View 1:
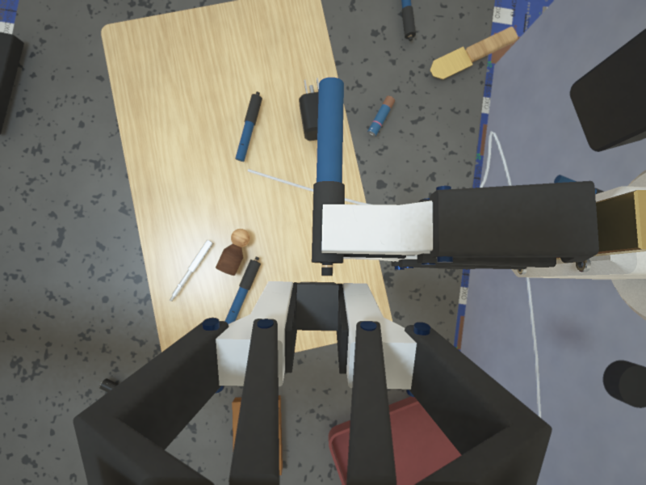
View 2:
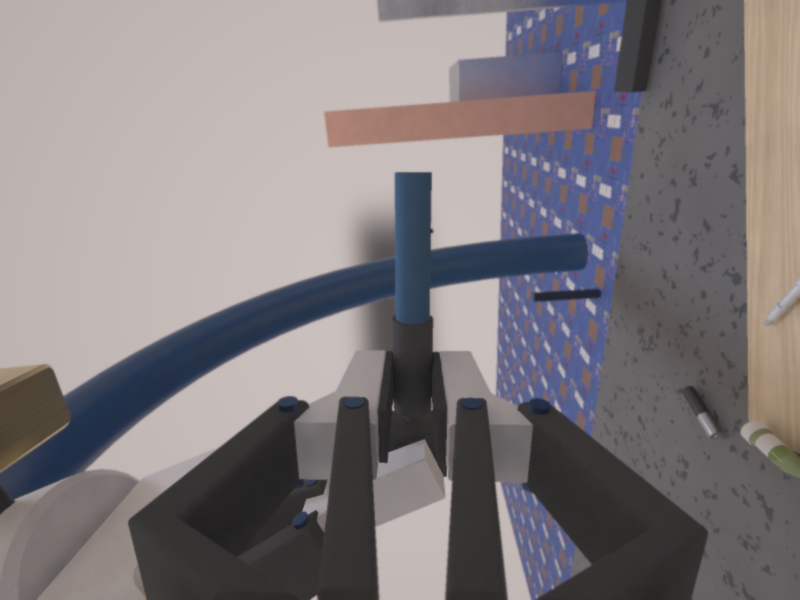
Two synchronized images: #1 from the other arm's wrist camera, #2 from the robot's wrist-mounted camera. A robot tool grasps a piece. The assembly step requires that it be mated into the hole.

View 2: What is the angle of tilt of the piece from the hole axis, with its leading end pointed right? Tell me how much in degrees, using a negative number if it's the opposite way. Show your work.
Leading end at (412, 420)
50 mm back along its center line: (412, 265)
If it were straight, that would be at (408, 265)
The difference has a component of 4.5 px right
At about 3.55 px/mm, that's 4.5 / 3.55 = 1.3 mm
Its tail end leans asin(1.3 / 50) = 1° that way, so its leading end points left
Answer: -1

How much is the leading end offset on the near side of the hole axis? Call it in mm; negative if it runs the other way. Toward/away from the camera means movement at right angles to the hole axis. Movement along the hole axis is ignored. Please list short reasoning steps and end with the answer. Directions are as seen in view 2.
View 2: leading end at (412, 420), hole at (412, 419)
View 1: leading end at (327, 276), hole at (316, 282)
Let g be the gap along the axis, d the offset away from view 2's camera, and s the offset to the right in view 2
s ≈ 0.1 mm
In view 2 it looks -0.1 mm out along the axis: 0.84 g + 0.54 d = -0.1
In view 1 it looks 4.0 mm across the axis (right is positive): -1.0 d - 0.01 s = 4.0
Solving: g = 2.5 mm, d = -4.0 mm
Answer: 4.0

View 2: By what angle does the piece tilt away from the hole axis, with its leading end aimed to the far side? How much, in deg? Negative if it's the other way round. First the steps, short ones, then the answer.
If it were straight, the piece would be seen about 57° from end-on
It's seen about 57° from end-on
Its tail end leans 57 - 57 = 0°
Answer: 0
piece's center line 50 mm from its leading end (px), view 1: (330, 145)
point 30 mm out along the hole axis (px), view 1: (318, 202)
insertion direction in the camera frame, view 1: [-0.02, 1.00, -0.09]
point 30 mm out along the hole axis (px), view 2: (410, 334)
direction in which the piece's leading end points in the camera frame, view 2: [0.01, 0.95, 0.30]
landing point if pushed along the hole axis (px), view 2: (412, 426)
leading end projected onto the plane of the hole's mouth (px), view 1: (326, 282)

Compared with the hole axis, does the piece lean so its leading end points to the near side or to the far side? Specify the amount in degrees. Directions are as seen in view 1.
near side, 1 degree

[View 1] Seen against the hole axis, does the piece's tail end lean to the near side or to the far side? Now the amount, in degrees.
far side, 1 degree
